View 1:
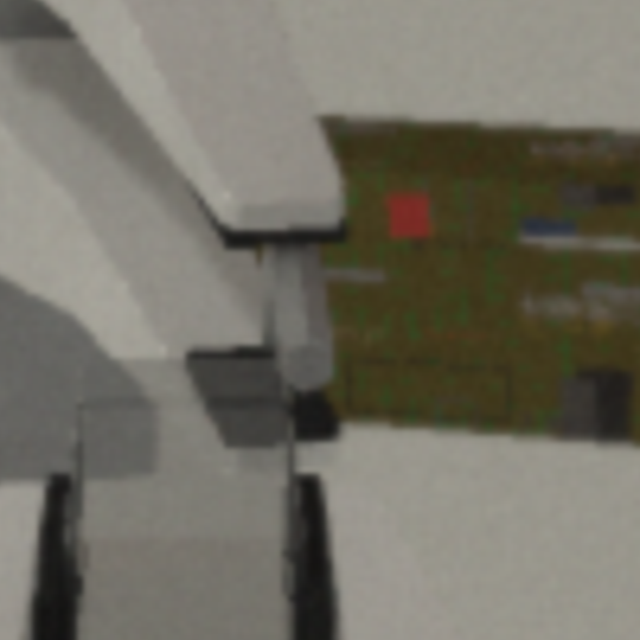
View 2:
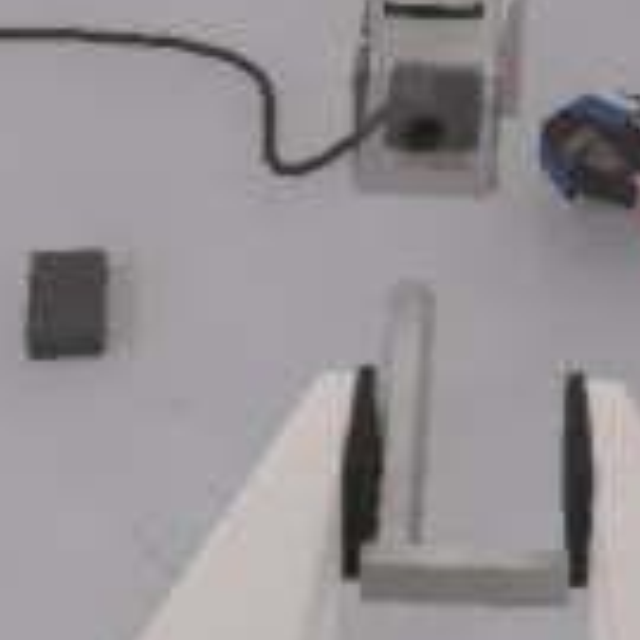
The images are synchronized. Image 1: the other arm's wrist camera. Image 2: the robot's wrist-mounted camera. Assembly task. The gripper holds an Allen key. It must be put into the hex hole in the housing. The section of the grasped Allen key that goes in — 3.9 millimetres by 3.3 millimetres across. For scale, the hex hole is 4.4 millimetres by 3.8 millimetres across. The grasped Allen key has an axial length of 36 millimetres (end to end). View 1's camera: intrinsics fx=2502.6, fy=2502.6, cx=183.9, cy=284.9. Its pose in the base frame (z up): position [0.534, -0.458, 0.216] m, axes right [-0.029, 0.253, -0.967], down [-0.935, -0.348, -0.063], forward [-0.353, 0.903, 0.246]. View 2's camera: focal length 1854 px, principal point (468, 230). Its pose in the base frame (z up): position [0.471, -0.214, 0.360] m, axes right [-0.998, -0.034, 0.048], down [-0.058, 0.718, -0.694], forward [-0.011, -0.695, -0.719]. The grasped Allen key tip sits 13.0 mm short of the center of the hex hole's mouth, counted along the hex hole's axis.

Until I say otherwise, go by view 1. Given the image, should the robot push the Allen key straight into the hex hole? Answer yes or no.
No. Move the Allen key 0.8 cm to the left. Then push it straight in.
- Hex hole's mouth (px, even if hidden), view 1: (184, 459)
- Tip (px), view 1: (307, 366)
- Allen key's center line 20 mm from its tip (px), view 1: (294, 259)
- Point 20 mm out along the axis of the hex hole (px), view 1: (184, 332)
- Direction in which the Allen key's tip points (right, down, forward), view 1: [0.00, 0.35, -0.94]
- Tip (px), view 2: (411, 295)
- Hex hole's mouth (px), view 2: (425, 135)
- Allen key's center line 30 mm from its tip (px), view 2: (393, 537)
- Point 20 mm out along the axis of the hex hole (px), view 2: (414, 260)
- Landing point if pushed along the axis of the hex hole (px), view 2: (418, 213)
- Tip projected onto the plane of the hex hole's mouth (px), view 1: (317, 451)
